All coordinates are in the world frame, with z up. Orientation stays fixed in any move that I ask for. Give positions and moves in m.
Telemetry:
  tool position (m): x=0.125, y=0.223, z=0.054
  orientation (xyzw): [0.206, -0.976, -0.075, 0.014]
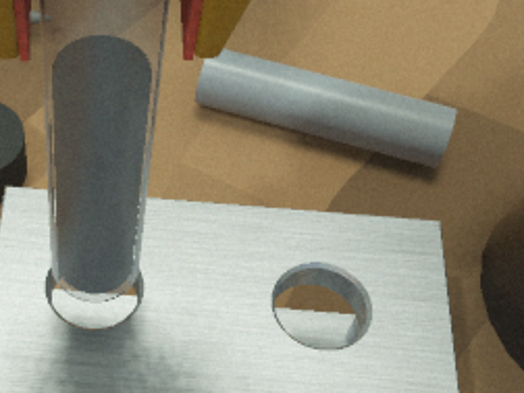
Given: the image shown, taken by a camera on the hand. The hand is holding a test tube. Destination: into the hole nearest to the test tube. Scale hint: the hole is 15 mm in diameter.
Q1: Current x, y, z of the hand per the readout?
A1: x=0.125, y=0.223, z=0.054
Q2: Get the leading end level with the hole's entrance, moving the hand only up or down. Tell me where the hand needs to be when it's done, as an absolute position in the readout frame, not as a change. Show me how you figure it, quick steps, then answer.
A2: Now at x=0.125, y=0.223, z=0.054
Move by x=0.000, y=0.000, z=-0.007
x: 0.125 + 0.000 = 0.125
y: 0.223 + 0.000 = 0.223
z: 0.054 - 0.007 = 0.047
Answer: x=0.125, y=0.223, z=0.047
